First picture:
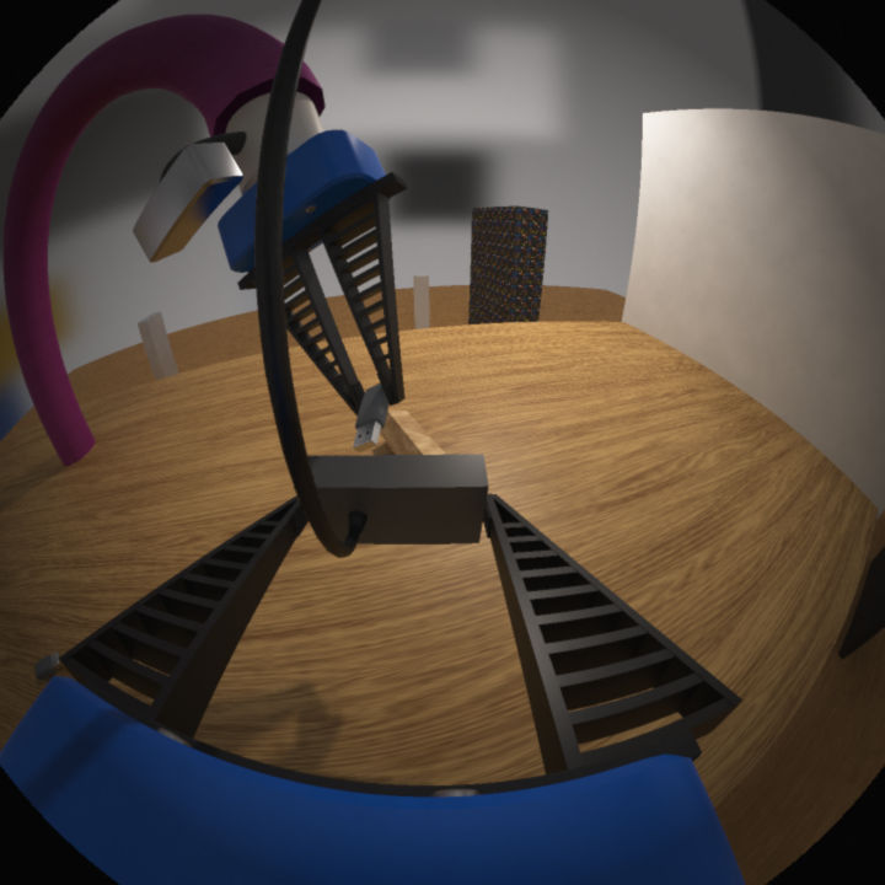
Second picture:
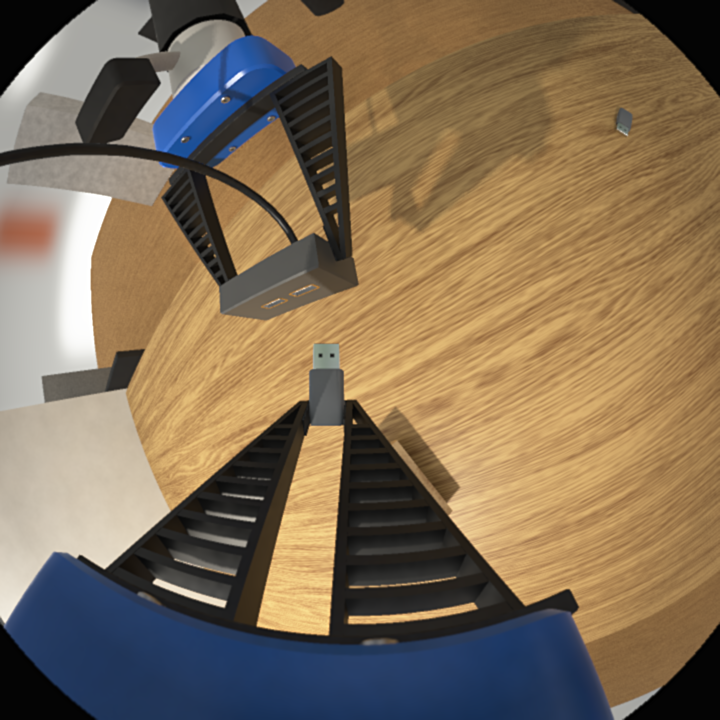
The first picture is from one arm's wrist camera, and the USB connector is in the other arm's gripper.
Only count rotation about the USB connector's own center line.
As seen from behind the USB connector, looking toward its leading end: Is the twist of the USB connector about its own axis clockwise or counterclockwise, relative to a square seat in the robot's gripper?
Clockwise
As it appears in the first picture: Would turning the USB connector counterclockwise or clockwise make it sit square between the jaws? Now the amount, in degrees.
Clockwise, 5 degrees
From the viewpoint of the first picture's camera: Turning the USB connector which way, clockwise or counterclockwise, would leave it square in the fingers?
Clockwise
